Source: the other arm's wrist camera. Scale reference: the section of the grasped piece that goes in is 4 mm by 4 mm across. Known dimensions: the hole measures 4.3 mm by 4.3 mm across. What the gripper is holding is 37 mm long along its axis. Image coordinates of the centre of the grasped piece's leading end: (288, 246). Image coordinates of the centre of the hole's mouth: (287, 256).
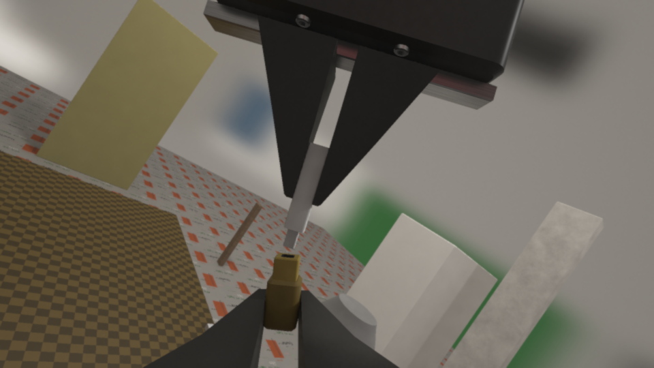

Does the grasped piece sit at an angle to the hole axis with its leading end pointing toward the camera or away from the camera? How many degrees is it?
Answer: 0°
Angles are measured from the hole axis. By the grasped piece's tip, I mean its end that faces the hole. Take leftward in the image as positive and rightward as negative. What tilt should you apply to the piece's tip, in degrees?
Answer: -11°
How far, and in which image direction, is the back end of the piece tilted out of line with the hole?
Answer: 11° to the right
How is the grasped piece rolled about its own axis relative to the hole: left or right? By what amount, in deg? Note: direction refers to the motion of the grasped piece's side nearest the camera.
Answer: Unclear from this view: somewhere between 35° left and 6° right. I'd look again from closer, or from another side.
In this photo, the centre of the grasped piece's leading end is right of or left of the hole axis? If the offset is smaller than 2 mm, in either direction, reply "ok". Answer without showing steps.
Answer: ok
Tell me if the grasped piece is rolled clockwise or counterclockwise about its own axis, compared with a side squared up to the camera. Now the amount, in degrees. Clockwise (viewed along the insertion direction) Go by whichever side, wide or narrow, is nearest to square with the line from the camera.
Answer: Unclear from this view: somewhere between 19° clockwise and 22° counterclockwise. I'd look again from closer, or from another side.
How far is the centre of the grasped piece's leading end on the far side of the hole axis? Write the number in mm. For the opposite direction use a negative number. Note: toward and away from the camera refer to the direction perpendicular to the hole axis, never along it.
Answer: -0.1
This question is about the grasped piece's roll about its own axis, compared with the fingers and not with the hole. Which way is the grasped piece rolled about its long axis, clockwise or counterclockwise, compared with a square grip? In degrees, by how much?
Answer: Can't tell exactly from this view: probably between 19° clockwise and 22° counterclockwise. I'd look again from closer, or from another side.
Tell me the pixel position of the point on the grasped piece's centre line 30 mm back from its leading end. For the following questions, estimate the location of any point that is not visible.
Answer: (314, 165)
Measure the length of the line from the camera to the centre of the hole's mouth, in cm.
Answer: 11.0 cm
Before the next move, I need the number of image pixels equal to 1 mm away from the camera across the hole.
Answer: 0.7
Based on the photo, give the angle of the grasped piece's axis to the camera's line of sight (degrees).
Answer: 79°
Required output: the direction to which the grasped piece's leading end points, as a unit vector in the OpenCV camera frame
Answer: [-0.29, 0.95, -0.04]
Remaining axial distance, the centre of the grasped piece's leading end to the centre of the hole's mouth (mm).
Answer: 3.3 mm
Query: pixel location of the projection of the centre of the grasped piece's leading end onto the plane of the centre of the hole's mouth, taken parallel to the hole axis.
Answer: (287, 256)
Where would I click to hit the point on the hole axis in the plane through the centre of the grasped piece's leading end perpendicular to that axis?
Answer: (288, 246)
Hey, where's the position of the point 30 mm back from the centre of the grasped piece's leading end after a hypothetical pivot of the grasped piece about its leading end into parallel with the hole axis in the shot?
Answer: (297, 161)
